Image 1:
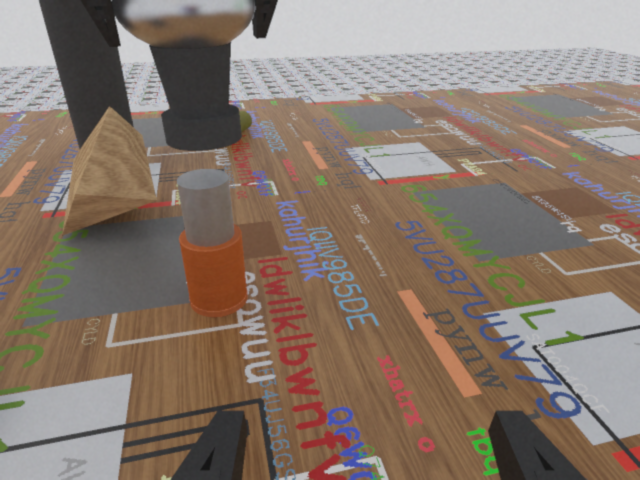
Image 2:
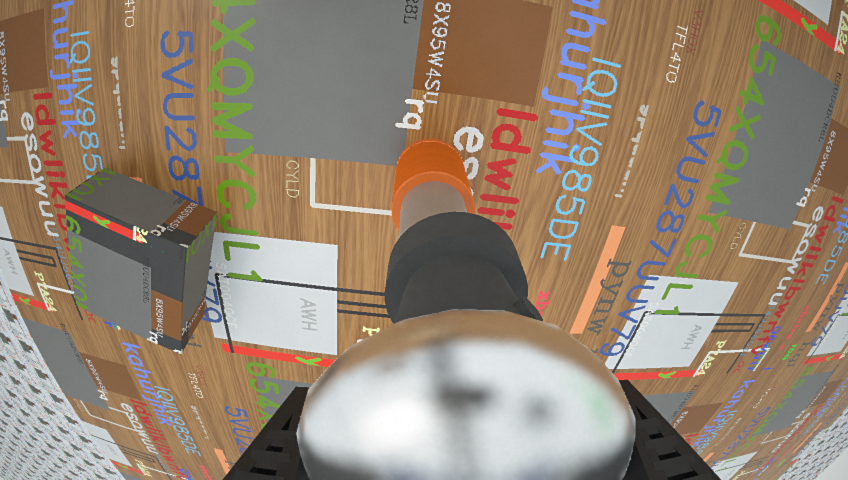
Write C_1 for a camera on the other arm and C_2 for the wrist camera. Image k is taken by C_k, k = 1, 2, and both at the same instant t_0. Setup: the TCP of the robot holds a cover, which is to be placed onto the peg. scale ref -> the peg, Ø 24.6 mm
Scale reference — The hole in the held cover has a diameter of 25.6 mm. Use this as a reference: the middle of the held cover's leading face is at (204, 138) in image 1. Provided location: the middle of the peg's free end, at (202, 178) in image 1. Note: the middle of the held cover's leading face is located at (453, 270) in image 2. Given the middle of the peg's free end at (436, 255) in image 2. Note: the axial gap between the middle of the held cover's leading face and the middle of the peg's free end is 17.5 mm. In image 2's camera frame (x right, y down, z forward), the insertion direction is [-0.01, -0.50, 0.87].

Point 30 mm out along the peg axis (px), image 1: (194, 117)
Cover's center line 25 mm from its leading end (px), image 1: (196, 84)
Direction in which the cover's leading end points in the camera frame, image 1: [0.01, 0.86, 0.51]
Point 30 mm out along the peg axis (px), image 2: (441, 318)
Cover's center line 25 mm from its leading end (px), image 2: (460, 332)
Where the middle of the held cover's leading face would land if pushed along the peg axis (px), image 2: (449, 238)
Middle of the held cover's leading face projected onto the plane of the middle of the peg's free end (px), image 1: (208, 172)
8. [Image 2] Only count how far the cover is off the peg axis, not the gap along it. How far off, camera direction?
6 mm too close to the camera.
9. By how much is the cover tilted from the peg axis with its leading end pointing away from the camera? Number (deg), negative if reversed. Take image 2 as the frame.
1
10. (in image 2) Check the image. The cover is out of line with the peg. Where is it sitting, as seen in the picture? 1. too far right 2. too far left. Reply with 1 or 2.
1
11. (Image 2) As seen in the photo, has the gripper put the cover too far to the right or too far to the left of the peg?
It has put it too far to the right.
